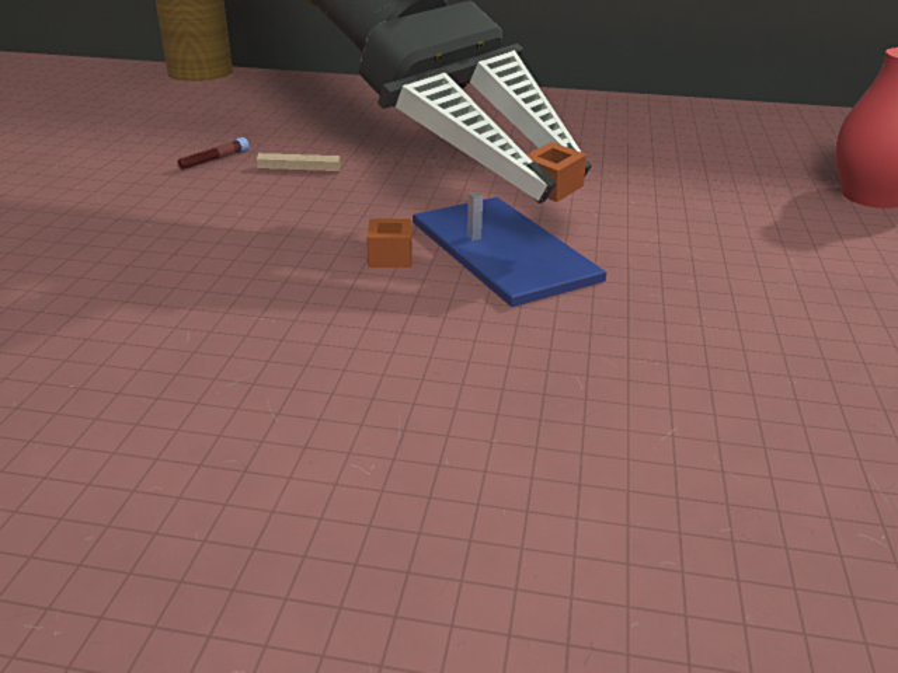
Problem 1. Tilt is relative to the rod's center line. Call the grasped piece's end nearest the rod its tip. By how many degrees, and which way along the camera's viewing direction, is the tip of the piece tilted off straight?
6° away from the camera
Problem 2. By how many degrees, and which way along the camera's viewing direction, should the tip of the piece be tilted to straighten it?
6° toward the camera
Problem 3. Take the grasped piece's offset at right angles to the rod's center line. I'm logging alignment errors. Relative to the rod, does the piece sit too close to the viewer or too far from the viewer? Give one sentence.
It sits too close to the viewer.
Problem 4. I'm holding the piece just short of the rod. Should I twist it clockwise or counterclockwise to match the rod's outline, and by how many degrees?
Clockwise, 17 degrees.
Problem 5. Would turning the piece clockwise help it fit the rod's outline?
Yes.
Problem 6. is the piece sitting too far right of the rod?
yes
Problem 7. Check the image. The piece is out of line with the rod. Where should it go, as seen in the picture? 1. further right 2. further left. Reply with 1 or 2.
2
